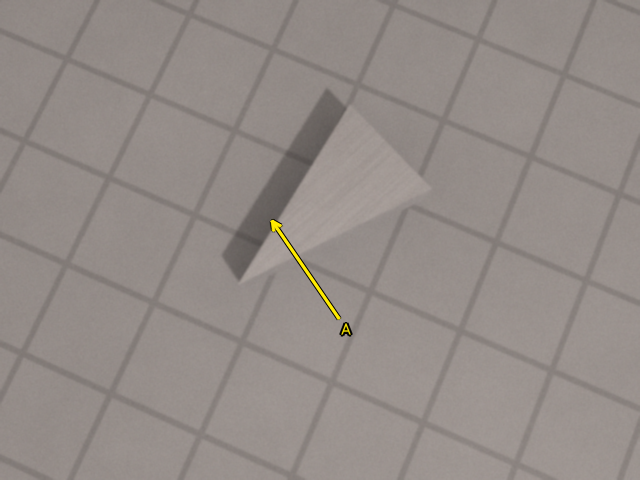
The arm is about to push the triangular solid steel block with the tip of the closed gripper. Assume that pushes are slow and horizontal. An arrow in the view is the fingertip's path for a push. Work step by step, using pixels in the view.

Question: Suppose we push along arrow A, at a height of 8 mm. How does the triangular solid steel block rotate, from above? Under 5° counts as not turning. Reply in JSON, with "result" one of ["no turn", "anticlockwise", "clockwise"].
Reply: Center of mass: [339, 196]
Path: [338, 318] to [272, 221]
Looking along the push, its line passes 21 mm left of the center of mass.
Pushing on the left turns it clockwise.
Answer: {"result": "clockwise"}
